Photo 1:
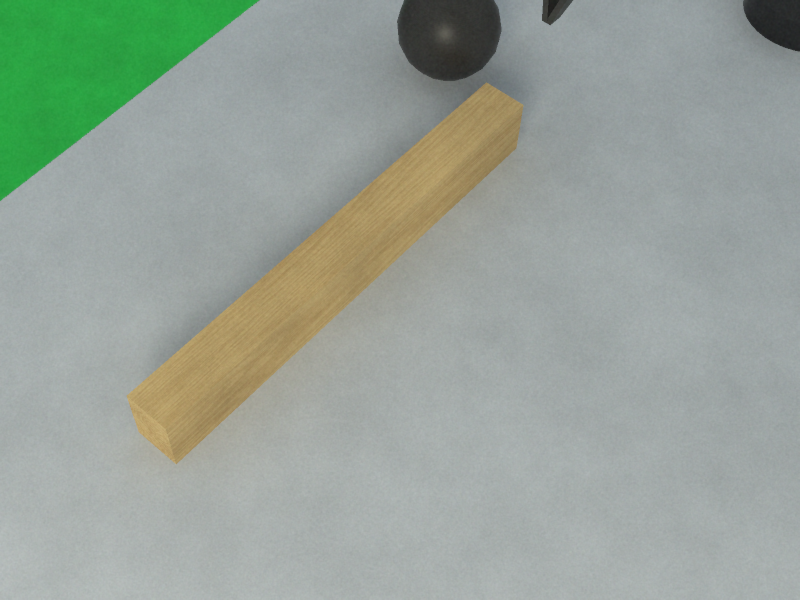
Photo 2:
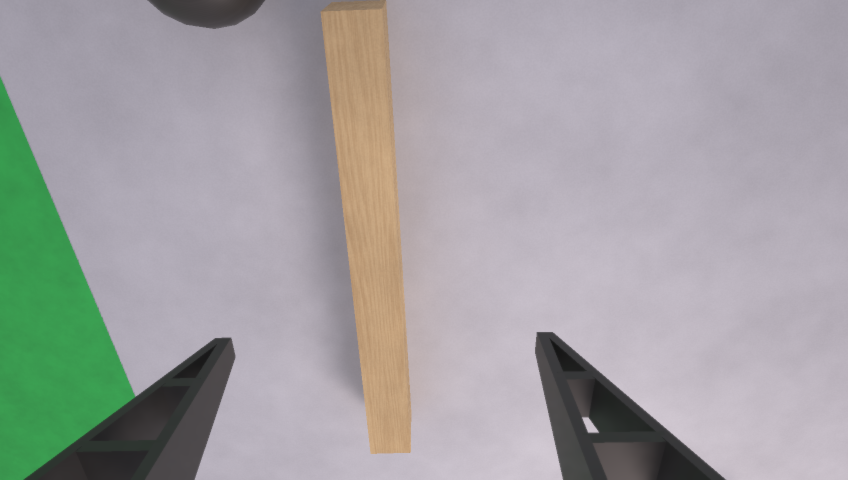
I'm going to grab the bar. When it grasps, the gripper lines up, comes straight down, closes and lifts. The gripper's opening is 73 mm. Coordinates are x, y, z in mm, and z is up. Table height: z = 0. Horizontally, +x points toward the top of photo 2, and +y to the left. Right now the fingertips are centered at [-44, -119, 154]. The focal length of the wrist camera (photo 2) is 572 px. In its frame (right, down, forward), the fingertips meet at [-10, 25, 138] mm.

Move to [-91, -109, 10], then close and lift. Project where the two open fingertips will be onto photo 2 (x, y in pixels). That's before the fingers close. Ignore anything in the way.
[312, 236] and [457, 234]

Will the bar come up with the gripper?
Yes.
